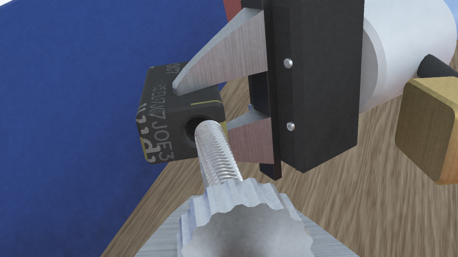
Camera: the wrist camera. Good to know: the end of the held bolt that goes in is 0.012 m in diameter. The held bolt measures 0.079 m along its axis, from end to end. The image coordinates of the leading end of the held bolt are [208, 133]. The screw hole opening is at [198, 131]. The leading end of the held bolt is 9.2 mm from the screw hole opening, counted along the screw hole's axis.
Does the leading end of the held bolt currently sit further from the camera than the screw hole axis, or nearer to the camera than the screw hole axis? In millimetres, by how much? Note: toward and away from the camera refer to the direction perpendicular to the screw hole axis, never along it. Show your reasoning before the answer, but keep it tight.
Tip at [208, 133], screw hole at [198, 131]
Gap along the axis ≈ 9.2 mm
Pushed straight in, it lands at [207, 123]
Its miss has a component of 7.3 px nearer to the camera
Scale that way ≈ 2.08 px/mm
Offset = 7.3 / 2.08 = 3.5 mm
Answer: 3.5 mm nearer
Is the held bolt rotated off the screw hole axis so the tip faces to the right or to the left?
left
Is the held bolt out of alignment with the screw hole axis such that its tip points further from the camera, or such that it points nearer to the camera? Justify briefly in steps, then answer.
Tip at [208, 133]
50 mm back along its center line: [226, 194]
If it were straight, that would be at [221, 211]
The difference has a component of 15.8 px nearer to the camera
At about 2.83 px/mm, that's 15.8 / 2.83 = 5.6 mm
Its tail end leans asin(5.6 / 50) = 6° that way, so its tip points further from the camera
Answer: further
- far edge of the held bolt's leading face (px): [210, 146]
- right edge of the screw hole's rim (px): [213, 130]
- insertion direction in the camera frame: [-0.12, -0.44, 0.89]
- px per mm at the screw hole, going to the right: 2.3
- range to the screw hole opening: 16.1 cm
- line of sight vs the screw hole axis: 27°
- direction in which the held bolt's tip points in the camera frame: [-0.15, -0.33, 0.93]
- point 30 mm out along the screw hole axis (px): [203, 169]
